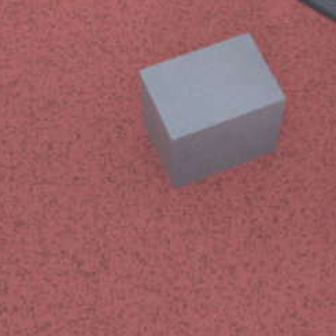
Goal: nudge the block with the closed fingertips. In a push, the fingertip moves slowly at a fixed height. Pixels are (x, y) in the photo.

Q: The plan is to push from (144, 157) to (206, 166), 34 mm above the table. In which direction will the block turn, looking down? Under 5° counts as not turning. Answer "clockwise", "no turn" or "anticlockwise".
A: anticlockwise
